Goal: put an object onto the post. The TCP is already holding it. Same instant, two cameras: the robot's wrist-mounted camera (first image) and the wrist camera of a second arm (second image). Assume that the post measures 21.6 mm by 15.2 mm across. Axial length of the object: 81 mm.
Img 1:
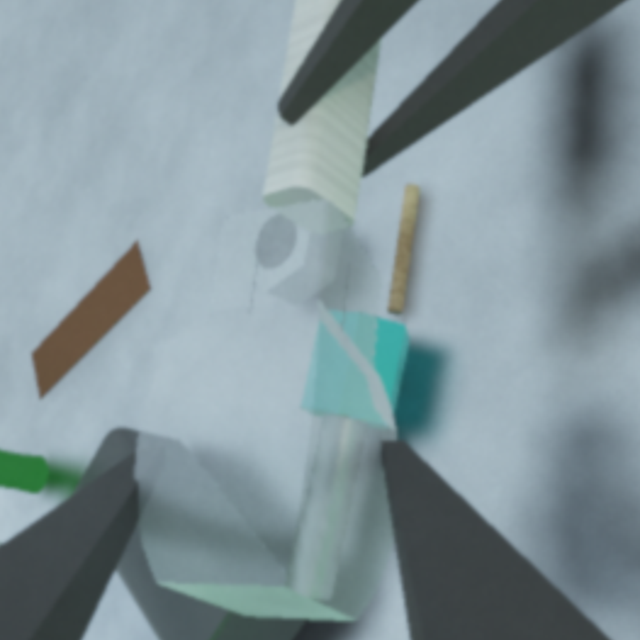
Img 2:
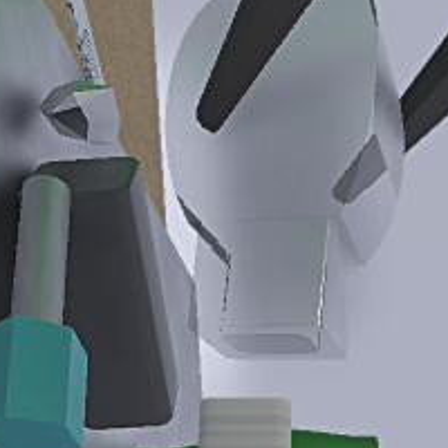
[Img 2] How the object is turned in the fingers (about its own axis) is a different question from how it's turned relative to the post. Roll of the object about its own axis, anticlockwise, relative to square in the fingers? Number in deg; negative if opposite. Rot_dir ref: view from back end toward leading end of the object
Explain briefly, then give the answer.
Across its leading end, its midline runs from (207, 343) to (336, 343)
Square in the fingers, that would run from (220, 351) to (324, 335)
So it's rolled about 22° anticlockwise
Answer: 22

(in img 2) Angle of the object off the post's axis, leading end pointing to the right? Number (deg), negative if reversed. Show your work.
Leading end at (270, 343)
50 mm back along its center line: (290, 143)
If it were straight, that would be at (272, 159)
The difference has a component of 17.1 px to the right
At about 4.05 px/mm, that's 17.1 / 4.05 = 4.2 mm
Its back end leans asin(4.2 / 50) = 5° that way, so its leading end points to the left
Answer: -5

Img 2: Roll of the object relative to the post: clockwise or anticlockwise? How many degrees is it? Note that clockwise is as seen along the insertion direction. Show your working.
Across its leading end, its midline runs from (207, 343) to (336, 343)
Matched to the post, that would run from (202, 337) to (338, 349)
So it's rolled about 16° clockwise
Answer: clockwise, 16°

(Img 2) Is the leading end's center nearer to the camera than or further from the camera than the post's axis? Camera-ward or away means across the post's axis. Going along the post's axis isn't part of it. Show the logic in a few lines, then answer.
Img 2: leading end at (270, 343), post at (246, 408)
Img 1: leading end at (306, 249), post at (309, 211)
Let g be the gap along the axis, d the offset away from img 2's camera, and s the offset to the right in img 2
s ≈ 5.4 mm
In img 2 it looks 15.3 mm out along the axis: 0.94 g - 0.34 d + 0.01 s = 15.3
In img 1 it looks 0.8 mm across the axis (right is positive): -0.66 d - 0.75 s = 0.8
Solving: g = 13.6 mm, d = -7.3 mm
Answer: nearer

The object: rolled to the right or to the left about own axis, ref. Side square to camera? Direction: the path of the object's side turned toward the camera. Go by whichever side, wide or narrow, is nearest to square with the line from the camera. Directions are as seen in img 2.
left

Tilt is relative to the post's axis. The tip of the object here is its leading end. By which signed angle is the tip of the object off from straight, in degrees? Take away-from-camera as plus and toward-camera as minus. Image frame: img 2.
+8°

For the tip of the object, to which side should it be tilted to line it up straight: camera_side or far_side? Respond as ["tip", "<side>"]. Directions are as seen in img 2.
["tip", "camera_side"]
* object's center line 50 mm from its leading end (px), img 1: (280, 457)
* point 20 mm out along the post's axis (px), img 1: (296, 290)
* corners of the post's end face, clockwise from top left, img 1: (255, 197), (303, 183), (361, 224), (314, 235)
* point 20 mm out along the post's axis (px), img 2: (247, 331)
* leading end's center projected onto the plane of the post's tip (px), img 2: (269, 398)
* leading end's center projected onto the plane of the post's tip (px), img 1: (315, 193)

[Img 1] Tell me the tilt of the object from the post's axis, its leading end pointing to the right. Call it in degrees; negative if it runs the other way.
-2

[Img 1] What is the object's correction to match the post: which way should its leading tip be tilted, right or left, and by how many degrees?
Right, 2 degrees
